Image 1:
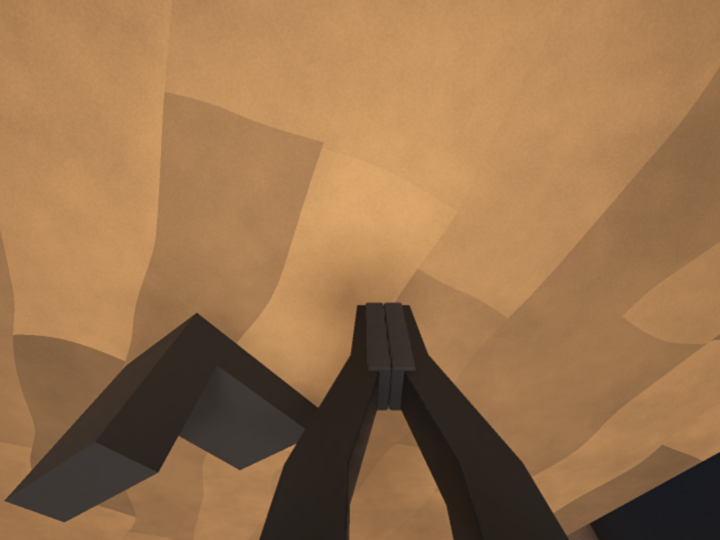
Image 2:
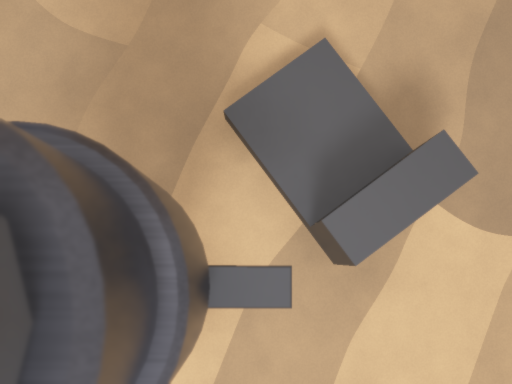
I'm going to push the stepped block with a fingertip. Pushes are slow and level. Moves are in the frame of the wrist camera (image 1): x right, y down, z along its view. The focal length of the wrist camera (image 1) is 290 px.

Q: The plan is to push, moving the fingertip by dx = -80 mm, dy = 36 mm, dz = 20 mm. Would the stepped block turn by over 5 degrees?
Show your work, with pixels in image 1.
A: The push goes from (382, 321) to (215, 387).
In image 1, it goes mostly left.
The center of mass is at (189, 408). Projected to the push's height, it's at (196, 396).
The push's line passes through the center of mass.
Pushing left, through the center of mass, slides it with almost no turn.
Answer: No

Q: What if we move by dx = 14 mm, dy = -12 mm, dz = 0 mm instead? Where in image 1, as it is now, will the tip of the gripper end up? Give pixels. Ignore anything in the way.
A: (415, 293)

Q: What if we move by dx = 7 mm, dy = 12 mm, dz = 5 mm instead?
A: (396, 346)
